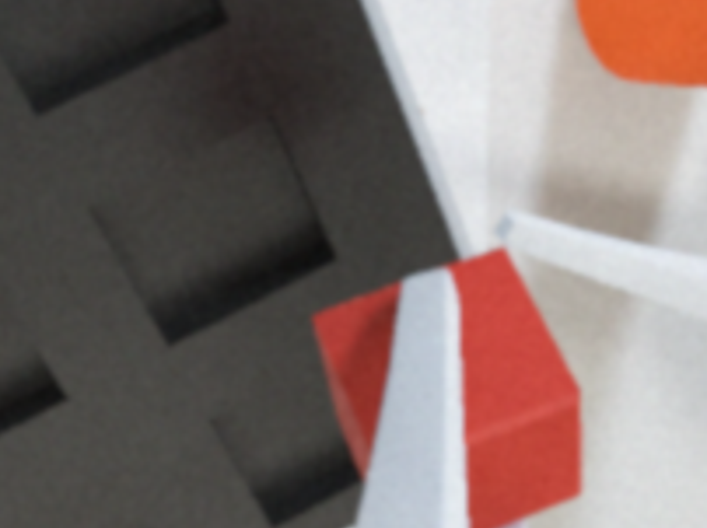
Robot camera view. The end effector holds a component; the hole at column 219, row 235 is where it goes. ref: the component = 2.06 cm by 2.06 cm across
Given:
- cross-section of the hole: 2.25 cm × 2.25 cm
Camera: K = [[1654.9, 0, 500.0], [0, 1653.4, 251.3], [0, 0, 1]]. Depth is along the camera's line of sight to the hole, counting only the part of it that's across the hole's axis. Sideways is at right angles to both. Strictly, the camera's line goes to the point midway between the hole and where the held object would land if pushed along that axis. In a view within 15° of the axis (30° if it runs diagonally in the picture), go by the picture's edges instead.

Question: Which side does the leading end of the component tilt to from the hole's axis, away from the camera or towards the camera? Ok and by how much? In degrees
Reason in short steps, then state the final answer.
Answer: If it were straight, the component would be seen about 42° from end-on
It's seen about 58° from end-on
Its back end leans 58 - 42 = 16° away from the camera, so its leading end points towards the camera
Answer: towards, 16°
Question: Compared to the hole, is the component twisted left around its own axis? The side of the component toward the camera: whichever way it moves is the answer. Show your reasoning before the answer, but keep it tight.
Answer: Across its leading end, its midline runs from (331, 363) to (500, 300)
Matched to the hole, that would run from (333, 368) to (499, 294)
So it's rolled about 6° right
Answer: no
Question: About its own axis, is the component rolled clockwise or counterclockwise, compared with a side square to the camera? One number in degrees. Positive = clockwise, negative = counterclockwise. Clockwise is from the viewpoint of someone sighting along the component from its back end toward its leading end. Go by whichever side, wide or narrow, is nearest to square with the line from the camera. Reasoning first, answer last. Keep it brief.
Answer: Across its leading end, its midline runs from (331, 363) to (500, 300)
Square to the camera, that would run from (333, 370) to (499, 293)
So it's rolled about 8° clockwise
Answer: 8
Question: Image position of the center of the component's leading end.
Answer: (416, 331)
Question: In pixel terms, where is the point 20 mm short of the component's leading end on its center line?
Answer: (489, 487)
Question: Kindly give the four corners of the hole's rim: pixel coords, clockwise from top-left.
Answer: (87, 207), (273, 115), (338, 260), (168, 348)
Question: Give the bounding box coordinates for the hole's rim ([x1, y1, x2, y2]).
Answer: [87, 115, 338, 348]
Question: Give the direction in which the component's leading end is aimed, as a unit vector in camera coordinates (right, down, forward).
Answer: [-0.39, -0.74, 0.55]
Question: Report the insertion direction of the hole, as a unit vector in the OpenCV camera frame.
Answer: [-0.41, -0.52, 0.75]
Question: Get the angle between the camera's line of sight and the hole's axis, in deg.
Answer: 36°
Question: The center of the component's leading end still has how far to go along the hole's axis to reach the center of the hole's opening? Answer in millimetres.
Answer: 26.7 mm
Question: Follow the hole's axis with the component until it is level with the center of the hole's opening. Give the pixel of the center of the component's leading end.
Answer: (331, 204)
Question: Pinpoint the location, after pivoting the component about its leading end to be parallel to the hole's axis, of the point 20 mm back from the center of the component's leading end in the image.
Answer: (495, 447)
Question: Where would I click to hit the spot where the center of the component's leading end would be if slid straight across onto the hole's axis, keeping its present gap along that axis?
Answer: (294, 368)
